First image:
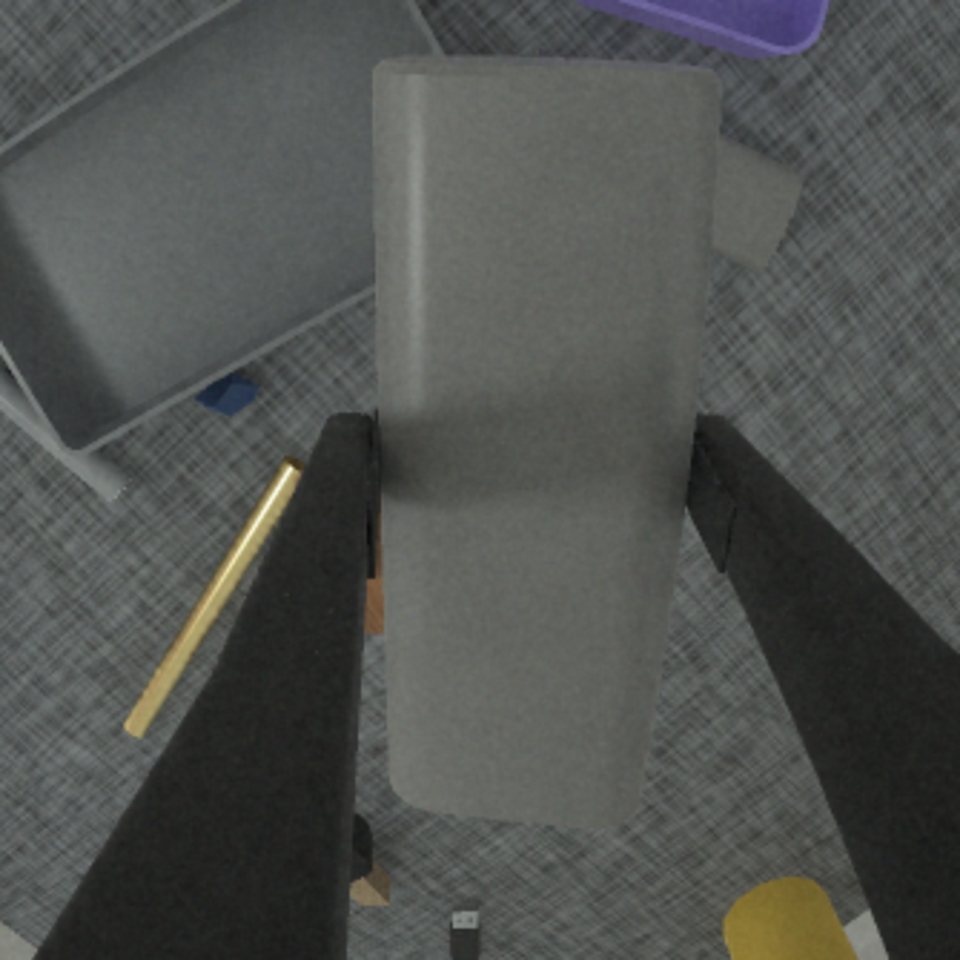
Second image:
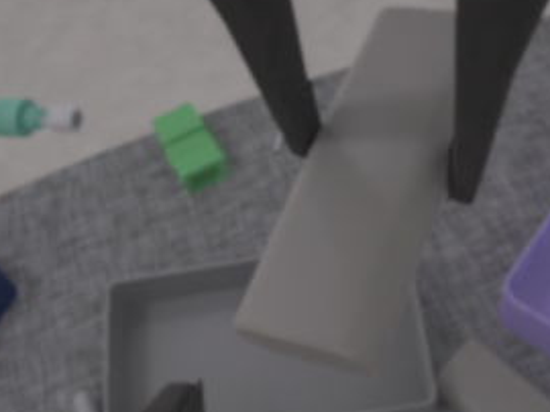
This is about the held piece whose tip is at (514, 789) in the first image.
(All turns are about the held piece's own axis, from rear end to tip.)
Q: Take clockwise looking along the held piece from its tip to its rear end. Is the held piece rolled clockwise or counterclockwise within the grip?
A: counterclockwise

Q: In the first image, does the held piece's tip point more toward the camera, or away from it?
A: away
